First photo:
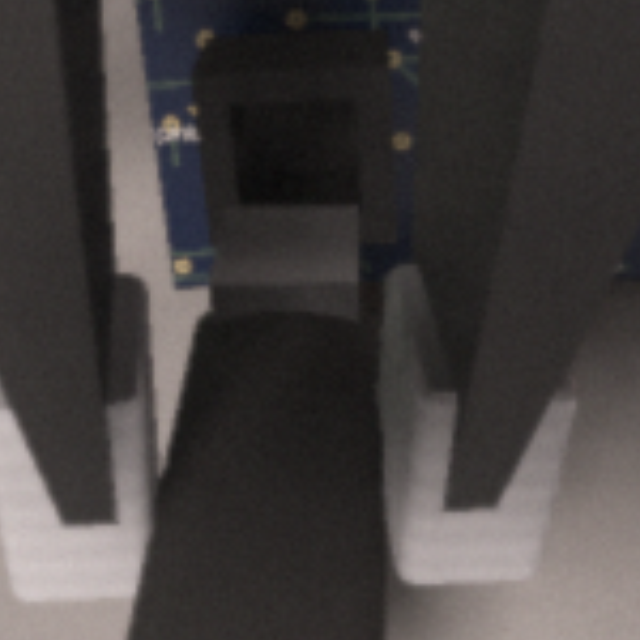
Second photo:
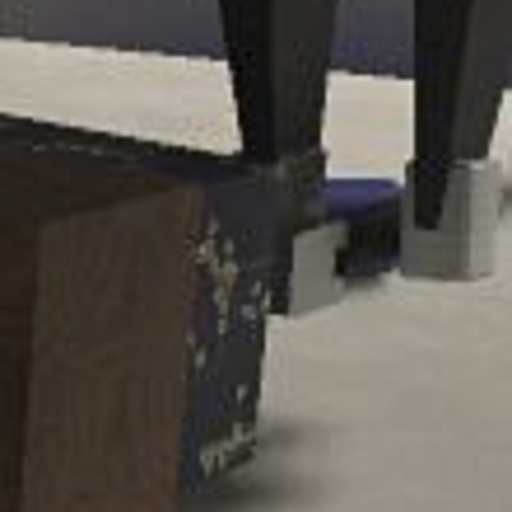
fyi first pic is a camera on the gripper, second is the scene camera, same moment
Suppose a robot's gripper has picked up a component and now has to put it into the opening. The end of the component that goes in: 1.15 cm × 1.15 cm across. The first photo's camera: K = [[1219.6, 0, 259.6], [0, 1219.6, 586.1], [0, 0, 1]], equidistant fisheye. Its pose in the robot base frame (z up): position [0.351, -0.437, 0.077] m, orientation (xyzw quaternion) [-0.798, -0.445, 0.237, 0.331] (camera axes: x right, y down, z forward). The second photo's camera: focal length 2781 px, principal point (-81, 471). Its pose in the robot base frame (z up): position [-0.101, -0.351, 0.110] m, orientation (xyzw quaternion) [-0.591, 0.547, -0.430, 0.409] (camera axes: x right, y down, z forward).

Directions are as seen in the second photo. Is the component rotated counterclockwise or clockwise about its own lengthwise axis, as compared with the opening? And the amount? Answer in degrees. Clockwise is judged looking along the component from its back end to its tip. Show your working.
Across its tip, its midline runs from (252, 310) to (258, 230)
Matched to the opening, that would run from (251, 310) to (259, 230)
So it's rolled about 2° clockwise
=> clockwise, 2 degrees

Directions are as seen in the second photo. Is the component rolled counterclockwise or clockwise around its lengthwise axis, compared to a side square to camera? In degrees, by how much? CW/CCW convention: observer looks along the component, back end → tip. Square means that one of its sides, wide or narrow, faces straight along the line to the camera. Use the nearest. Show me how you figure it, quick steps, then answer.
Across its tip, its midline runs from (252, 310) to (258, 230)
Square to the camera, that would run from (267, 309) to (243, 231)
So it's rolled about 24° counterclockwise
=> counterclockwise, 24 degrees

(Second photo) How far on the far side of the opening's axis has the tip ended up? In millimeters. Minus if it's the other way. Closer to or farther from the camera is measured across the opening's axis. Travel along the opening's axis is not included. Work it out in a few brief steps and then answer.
The second photo: tip at (255, 270), opening at (208, 254)
The first photo: tip at (294, 261), opening at (296, 159)
Let g be the gap along the axis, d the offset away from the second photo's camera, and s the offset downward in the second photo
s ≈ 3.8 mm
In the second photo it looks 5.4 mm out along the axis: 0.51 g - 0.86 d + 0.01 s = 5.4
In the first photo it looks 0.9 mm across the axis (right is positive): 0.97 d - 0.26 s = 0.9
Solving: g = 13.8 mm, d = 1.9 mm
=> 1.9

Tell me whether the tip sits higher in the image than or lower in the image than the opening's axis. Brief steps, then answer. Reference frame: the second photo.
Tip at (255, 270), opening at (208, 254)
Gap along the axis ≈ 13.7 mm
Pushed straight in, it lands at (204, 286)
Its miss has a component of 29.8 px toward the bottom of the picture
Scale that way ≈ 7.75 px/mm
Offset = 29.8 / 7.75 = 3.8 mm
=> lower
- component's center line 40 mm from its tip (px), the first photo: (264, 554)
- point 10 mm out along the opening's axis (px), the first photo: (291, 201)
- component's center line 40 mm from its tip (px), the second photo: (388, 228)
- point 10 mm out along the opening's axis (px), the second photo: (245, 243)
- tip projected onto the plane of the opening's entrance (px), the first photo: (300, 199)

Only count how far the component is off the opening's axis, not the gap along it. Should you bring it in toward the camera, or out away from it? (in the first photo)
In toward the camera

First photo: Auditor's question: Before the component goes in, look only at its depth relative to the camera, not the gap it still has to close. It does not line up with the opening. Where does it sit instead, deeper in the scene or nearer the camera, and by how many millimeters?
Deeper in the scene, 4.2 mm
